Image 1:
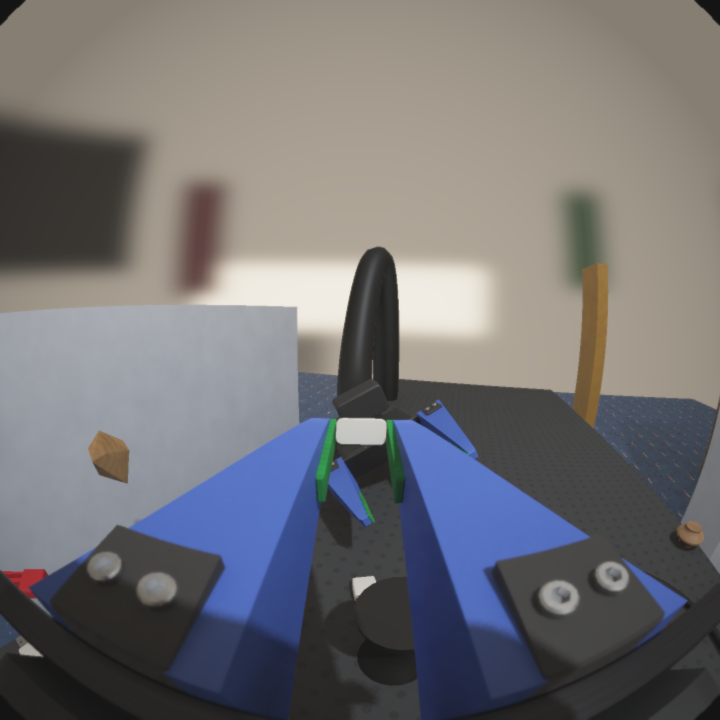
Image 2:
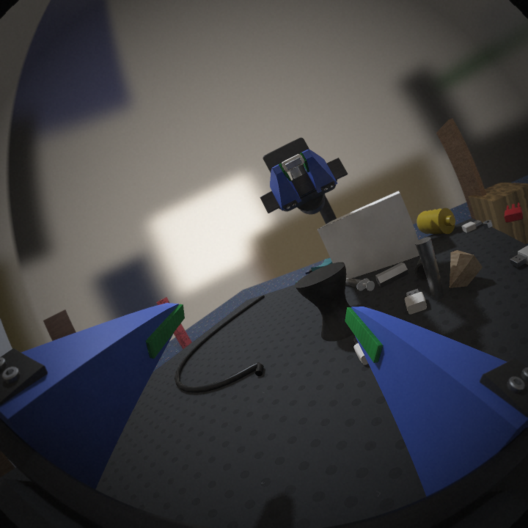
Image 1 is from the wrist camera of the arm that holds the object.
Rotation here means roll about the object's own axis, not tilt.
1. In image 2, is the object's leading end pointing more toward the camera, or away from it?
toward
